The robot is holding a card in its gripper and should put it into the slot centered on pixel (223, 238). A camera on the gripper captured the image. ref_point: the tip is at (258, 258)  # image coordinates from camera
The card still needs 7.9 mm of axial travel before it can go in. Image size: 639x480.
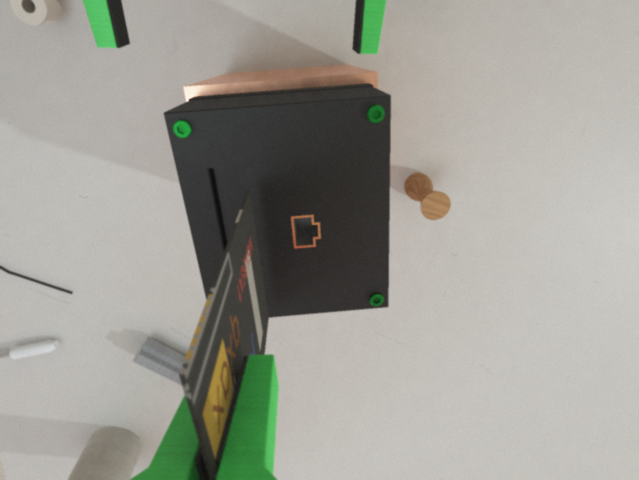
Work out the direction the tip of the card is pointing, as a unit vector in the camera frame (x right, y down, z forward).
[-0.05, -0.43, 0.90]
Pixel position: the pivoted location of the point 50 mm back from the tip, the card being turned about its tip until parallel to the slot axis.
(242, 350)
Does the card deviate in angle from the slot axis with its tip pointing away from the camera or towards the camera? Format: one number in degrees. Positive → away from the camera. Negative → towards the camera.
-0.2
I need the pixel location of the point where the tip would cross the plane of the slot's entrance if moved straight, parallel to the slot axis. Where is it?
(260, 249)
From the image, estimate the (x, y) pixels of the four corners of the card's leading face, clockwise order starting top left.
(247, 193), (250, 193), (268, 314), (266, 314)
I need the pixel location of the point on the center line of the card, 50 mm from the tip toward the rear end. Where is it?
(241, 350)
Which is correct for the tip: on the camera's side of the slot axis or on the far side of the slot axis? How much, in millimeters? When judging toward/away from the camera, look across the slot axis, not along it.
far side, 0.5 mm
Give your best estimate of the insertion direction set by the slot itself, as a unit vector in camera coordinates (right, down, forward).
[-0.05, -0.43, 0.90]
